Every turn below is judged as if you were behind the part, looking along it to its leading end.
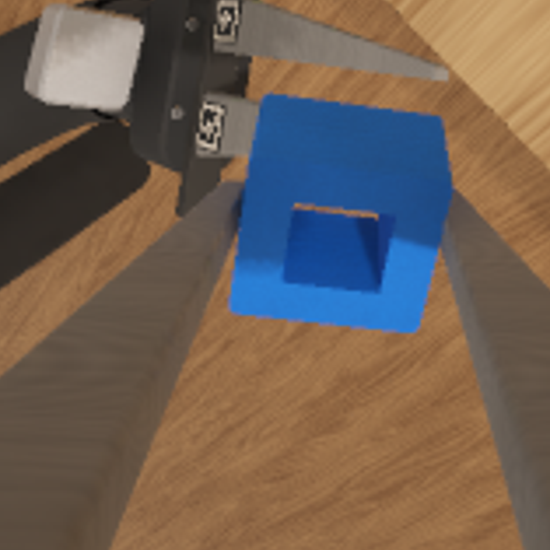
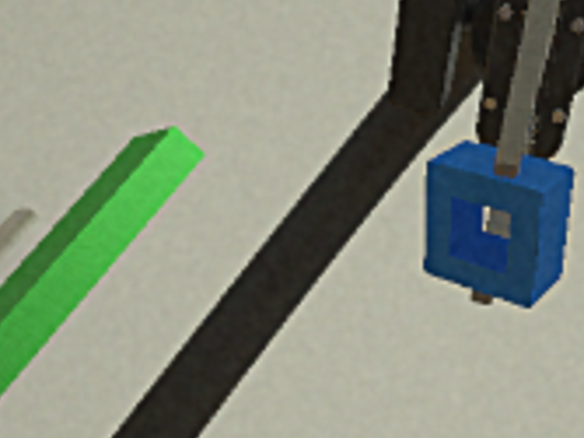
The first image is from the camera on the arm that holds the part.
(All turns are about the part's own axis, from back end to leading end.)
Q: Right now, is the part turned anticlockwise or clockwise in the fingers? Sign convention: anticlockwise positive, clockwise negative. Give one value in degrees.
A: -7
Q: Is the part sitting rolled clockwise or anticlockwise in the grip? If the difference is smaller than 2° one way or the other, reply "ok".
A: Clockwise
